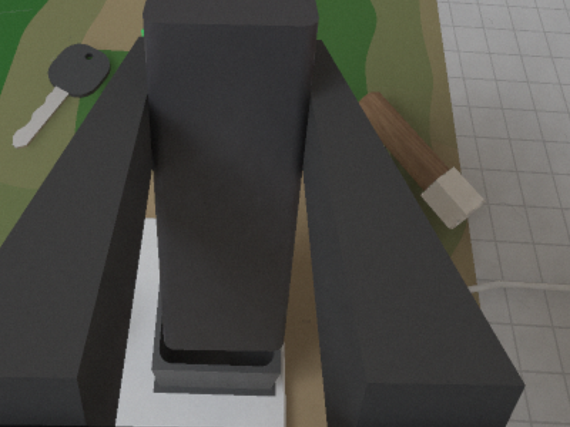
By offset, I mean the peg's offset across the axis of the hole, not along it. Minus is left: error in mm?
1.7 mm

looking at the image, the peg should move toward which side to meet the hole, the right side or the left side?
the left side

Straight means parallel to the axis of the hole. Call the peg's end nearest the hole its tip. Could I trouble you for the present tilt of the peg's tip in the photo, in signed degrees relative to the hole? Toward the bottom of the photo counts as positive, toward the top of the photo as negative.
+22°

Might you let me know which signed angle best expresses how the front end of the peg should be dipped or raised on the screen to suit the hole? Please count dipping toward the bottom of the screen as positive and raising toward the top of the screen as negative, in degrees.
-22°

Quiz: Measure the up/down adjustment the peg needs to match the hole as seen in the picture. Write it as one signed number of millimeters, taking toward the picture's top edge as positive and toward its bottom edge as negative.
+0.9 mm

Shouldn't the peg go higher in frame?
Yes
